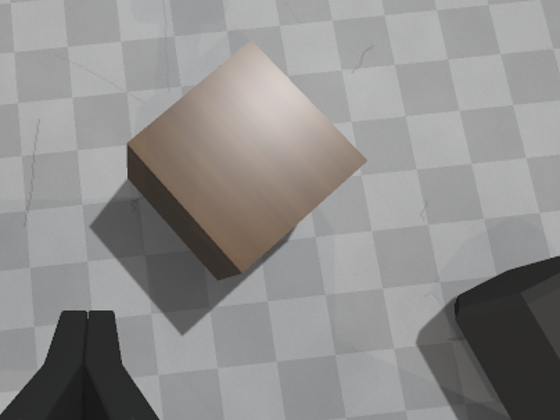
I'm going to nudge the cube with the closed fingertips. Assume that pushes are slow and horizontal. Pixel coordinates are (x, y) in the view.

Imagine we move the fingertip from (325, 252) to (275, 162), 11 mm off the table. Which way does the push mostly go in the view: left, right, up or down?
up

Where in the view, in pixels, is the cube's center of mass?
(232, 170)

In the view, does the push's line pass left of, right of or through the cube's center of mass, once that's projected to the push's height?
Right of it

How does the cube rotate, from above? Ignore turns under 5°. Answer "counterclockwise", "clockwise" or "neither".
counterclockwise
